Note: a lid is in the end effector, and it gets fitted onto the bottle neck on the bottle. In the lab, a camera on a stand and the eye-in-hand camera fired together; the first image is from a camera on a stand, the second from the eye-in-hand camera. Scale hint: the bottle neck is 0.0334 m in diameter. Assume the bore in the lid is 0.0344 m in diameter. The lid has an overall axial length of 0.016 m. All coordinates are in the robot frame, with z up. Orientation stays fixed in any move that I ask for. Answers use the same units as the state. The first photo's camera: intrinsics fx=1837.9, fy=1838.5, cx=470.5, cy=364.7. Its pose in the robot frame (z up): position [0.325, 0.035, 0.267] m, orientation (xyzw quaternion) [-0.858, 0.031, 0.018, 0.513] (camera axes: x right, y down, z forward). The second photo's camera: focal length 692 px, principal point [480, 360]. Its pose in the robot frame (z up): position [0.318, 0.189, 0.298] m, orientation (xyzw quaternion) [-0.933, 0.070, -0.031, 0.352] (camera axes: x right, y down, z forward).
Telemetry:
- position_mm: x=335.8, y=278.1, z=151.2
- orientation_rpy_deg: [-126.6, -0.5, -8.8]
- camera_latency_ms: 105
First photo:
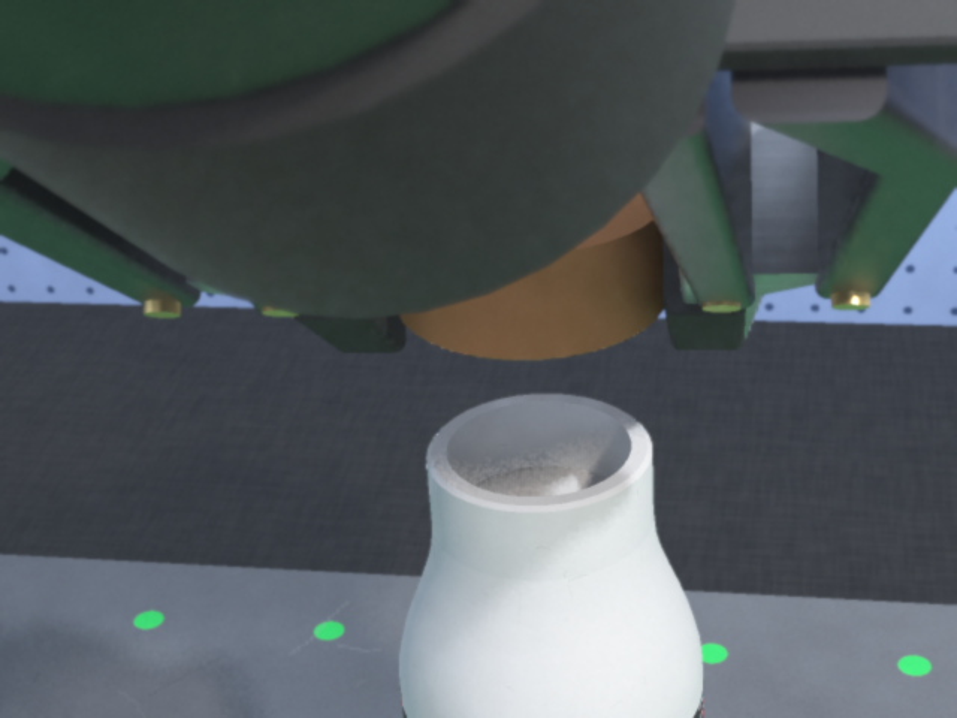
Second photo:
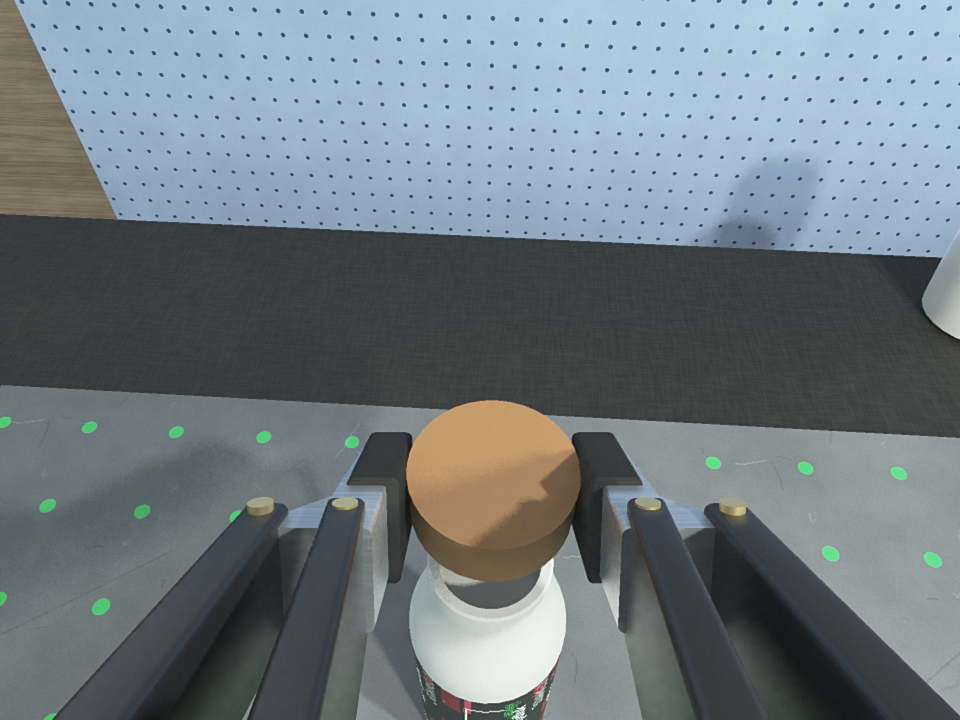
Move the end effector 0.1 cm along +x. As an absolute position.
x=336.8, y=278.1, z=151.2
